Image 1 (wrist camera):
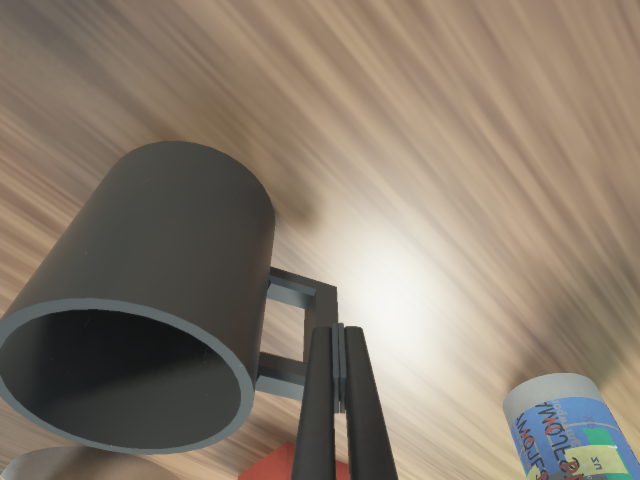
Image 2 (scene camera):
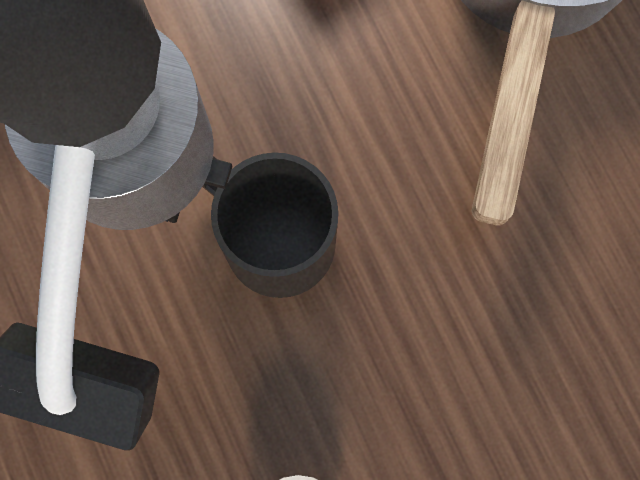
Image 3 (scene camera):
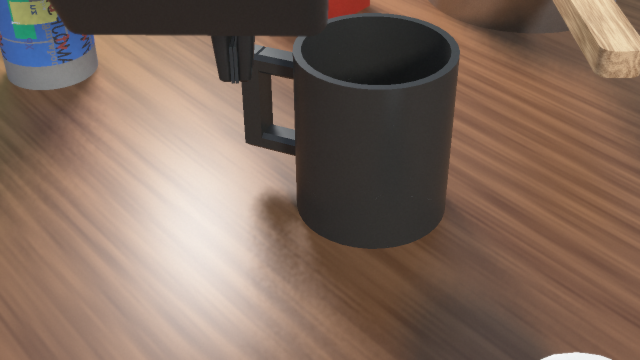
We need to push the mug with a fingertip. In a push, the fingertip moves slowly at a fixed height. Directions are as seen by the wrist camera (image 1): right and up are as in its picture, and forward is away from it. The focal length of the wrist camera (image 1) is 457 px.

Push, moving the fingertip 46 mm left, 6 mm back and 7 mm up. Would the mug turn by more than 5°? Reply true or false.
true

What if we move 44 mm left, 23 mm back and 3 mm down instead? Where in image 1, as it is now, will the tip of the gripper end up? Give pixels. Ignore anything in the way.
(137, 380)

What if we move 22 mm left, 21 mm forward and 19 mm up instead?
(262, 265)
